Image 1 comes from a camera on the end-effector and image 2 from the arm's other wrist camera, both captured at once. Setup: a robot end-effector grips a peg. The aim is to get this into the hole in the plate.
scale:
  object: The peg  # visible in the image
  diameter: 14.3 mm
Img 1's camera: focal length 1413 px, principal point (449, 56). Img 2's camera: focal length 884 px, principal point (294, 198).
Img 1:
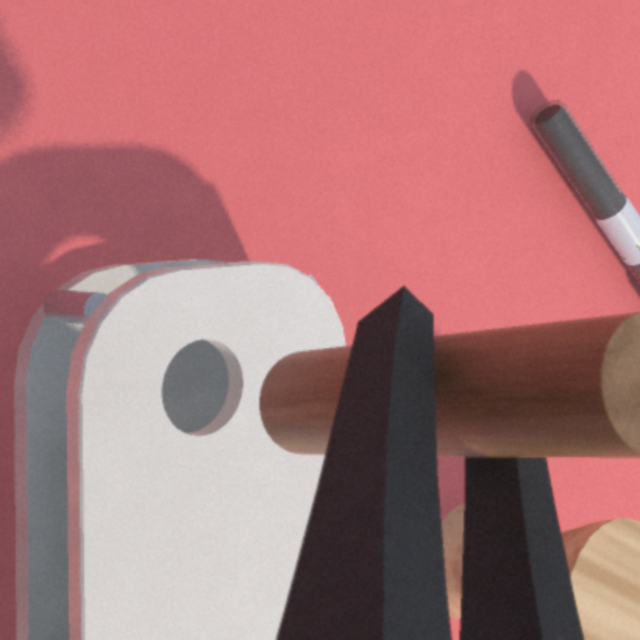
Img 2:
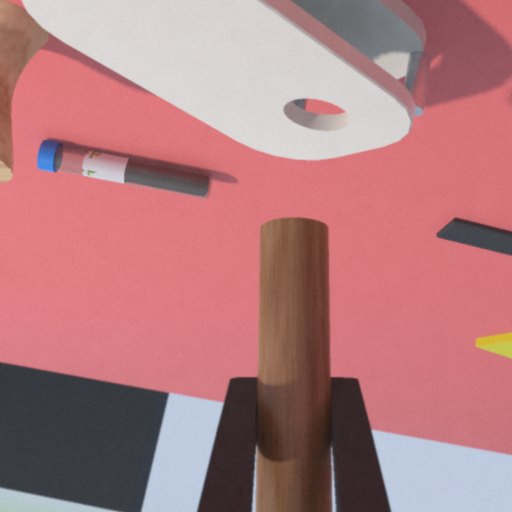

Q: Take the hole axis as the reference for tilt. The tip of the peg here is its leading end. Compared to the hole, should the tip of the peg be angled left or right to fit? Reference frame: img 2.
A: Right.

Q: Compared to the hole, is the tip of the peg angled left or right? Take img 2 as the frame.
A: Left.
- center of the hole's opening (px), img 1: (203, 387)
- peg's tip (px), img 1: (304, 402)
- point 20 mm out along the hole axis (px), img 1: (277, 398)
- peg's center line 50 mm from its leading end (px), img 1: (512, 391)
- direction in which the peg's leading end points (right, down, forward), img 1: [-0.55, 0.22, 0.80]
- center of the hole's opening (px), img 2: (316, 115)
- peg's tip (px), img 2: (294, 229)
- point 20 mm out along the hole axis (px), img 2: (299, 199)
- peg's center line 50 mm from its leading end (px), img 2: (294, 480)
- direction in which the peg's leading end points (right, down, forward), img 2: [0.00, -0.93, 0.36]
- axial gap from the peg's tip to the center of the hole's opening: 26.8 mm
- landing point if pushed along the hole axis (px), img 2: (316, 115)
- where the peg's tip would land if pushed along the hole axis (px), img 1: (203, 386)
